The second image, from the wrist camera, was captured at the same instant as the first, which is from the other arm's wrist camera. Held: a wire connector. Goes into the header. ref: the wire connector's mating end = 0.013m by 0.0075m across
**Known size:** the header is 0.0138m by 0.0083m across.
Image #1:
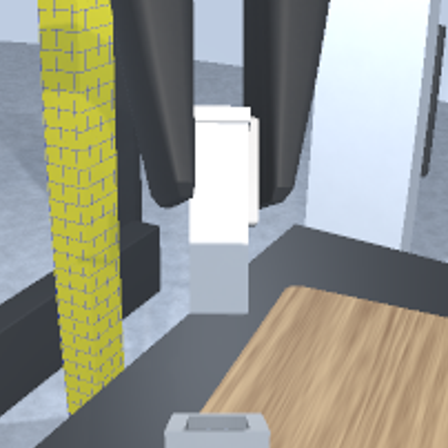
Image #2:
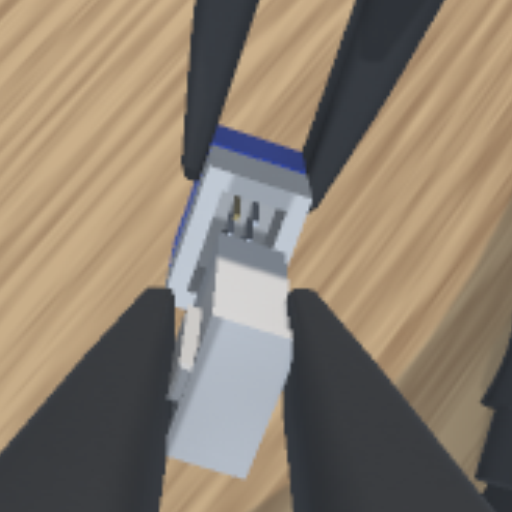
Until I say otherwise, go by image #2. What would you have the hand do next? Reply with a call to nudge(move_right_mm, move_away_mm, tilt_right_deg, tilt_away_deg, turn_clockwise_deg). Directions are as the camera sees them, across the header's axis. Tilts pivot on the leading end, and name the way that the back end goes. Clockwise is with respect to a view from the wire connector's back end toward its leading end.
nudge(0.2, -0.1, 0, 0, 0)
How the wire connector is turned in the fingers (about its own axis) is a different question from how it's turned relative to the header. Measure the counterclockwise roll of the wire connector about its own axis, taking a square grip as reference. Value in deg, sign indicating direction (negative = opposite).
-18
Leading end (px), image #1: (218,314)
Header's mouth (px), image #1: (217,421)
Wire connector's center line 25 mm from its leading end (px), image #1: (219,132)
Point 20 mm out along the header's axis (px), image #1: (217,273)
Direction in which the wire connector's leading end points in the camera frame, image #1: [0.00, 1.00, 0.05]
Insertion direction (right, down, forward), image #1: [0.00, 1.00, 0.05]
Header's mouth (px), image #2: (236,251)
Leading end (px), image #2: (233,294)
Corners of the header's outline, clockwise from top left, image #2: (222,190), (286,211), (249,311), (186,291)
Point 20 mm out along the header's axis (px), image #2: (235,311)
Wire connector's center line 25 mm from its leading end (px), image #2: (229,391)
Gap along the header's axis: 14.5 mm
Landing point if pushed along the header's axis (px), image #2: (234,252)
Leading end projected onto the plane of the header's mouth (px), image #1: (218,421)
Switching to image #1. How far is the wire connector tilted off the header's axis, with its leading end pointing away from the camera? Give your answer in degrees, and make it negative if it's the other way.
0
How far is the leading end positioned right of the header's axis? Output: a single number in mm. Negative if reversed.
+0.2
